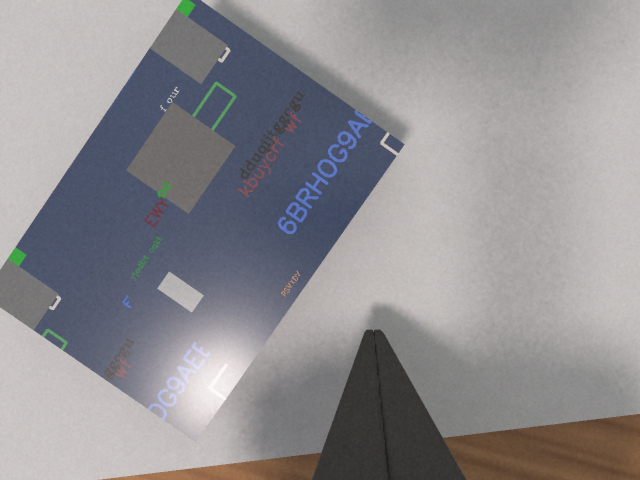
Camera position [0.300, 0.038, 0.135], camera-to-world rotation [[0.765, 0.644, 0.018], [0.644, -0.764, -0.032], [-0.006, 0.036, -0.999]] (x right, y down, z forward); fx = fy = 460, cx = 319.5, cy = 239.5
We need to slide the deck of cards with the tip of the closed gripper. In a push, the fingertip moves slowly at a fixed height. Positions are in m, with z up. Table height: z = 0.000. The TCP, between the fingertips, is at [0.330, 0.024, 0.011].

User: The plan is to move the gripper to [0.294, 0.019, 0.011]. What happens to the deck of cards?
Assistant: It slides along with almost no turn.
